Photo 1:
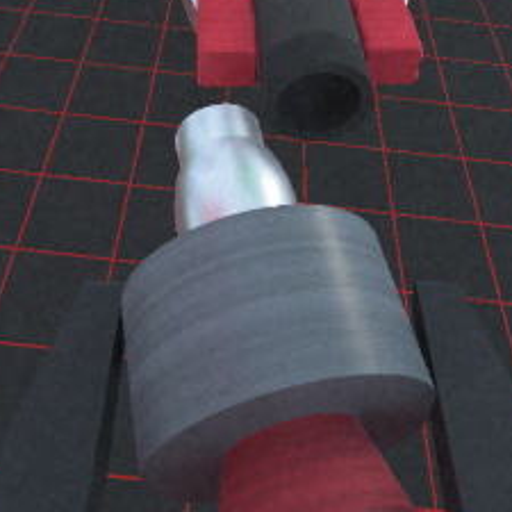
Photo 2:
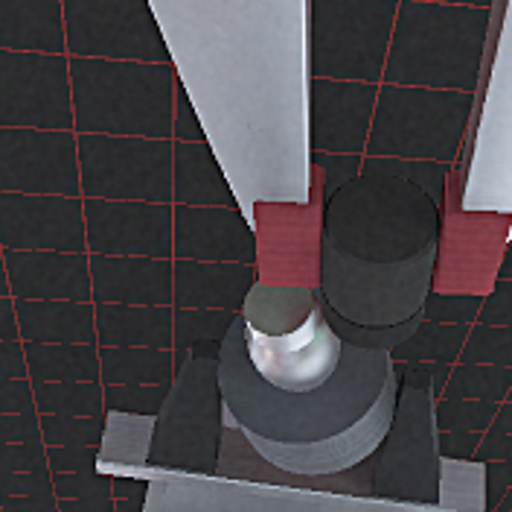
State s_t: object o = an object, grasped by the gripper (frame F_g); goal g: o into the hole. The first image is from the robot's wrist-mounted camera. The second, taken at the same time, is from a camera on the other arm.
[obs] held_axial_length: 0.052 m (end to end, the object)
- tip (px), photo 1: [216, 130]
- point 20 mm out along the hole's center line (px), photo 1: [340, 213]
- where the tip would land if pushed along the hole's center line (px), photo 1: [215, 111]
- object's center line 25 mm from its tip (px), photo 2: [303, 363]
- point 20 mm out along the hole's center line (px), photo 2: [366, 360]
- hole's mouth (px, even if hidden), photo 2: [372, 304]
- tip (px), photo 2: [278, 304]

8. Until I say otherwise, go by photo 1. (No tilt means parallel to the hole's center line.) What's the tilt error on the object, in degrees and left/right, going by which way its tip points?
8° left
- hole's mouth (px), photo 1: [319, 103]

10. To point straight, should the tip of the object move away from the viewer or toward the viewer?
away
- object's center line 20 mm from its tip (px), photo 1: [245, 252]
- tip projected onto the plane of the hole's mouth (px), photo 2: [277, 292]
